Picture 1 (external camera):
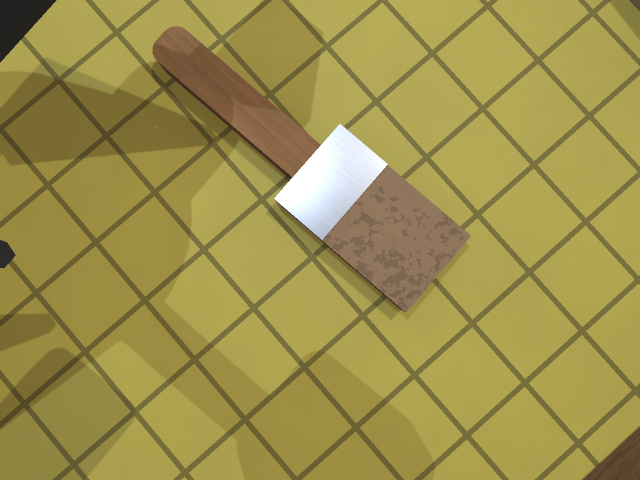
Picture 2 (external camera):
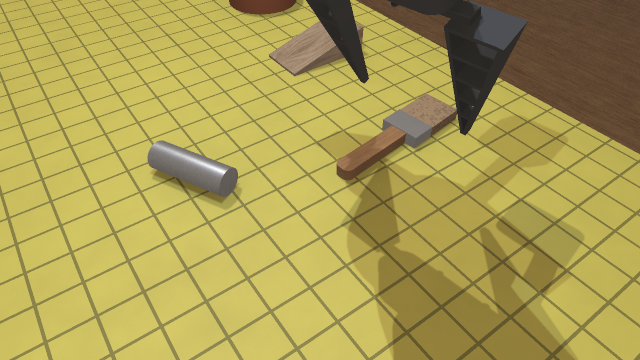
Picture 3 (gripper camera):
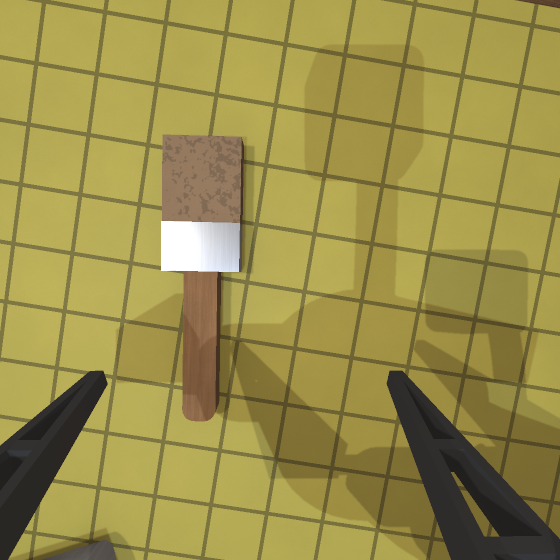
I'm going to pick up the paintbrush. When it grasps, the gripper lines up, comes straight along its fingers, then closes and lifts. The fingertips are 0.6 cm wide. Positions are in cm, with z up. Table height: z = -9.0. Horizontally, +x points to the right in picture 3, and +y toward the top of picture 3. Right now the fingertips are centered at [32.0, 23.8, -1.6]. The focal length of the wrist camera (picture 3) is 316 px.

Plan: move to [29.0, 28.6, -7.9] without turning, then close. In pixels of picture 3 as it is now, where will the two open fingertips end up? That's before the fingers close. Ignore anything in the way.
[109, 248] and [291, 249]

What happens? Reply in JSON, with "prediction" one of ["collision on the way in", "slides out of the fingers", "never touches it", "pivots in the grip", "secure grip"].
{"prediction": "secure grip"}

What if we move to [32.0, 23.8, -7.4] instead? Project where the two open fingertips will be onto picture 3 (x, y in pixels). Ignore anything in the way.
[165, 338] and [349, 338]

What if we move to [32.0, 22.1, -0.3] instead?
[84, 447] and [401, 446]

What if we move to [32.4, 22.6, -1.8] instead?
[122, 411] and [396, 410]

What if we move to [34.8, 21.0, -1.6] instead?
[189, 458] and [466, 457]

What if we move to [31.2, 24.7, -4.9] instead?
[127, 332] and [344, 333]

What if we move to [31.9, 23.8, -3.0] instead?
[122, 364] and [371, 364]

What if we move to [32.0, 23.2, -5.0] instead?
[147, 363] and [361, 363]

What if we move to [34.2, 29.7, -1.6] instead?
[165, 205] and [454, 207]
